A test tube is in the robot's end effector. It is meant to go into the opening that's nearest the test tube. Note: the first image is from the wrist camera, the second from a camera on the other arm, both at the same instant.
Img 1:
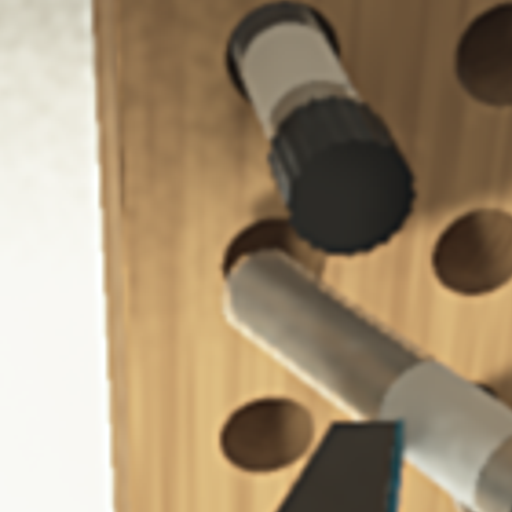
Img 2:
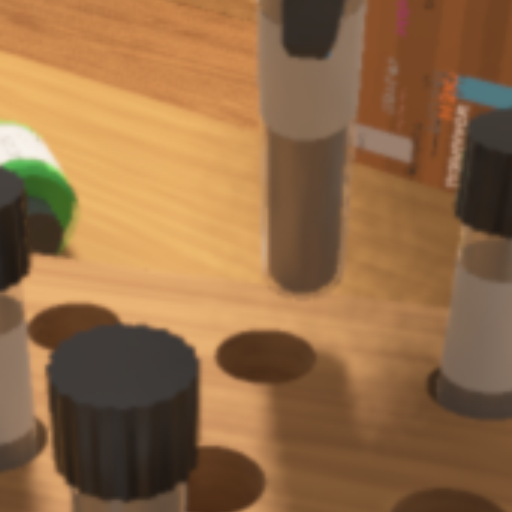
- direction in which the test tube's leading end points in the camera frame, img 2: [0.18, 0.48, 0.86]
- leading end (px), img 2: [302, 271]
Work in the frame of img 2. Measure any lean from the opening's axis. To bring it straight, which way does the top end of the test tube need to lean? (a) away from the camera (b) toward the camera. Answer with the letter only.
a
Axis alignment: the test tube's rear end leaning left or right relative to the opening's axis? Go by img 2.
left
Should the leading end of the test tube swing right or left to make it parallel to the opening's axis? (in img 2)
left
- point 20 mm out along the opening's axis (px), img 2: [270, 247]
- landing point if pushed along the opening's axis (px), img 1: [239, 241]
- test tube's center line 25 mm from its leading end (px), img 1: [360, 364]
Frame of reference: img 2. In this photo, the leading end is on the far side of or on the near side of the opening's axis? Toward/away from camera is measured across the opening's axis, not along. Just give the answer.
far side
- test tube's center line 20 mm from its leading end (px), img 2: [305, 188]
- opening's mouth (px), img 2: [265, 355]
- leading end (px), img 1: [255, 287]
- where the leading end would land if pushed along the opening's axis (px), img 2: [297, 341]
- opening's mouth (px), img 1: [274, 263]
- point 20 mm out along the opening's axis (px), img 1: [301, 334]
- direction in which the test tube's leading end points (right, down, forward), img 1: [-0.66, -0.47, 0.59]
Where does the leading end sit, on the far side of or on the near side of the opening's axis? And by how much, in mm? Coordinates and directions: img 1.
5.7 mm to the near side
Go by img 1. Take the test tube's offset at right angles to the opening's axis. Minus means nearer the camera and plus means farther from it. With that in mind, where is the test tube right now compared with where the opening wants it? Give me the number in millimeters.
-5.7 mm
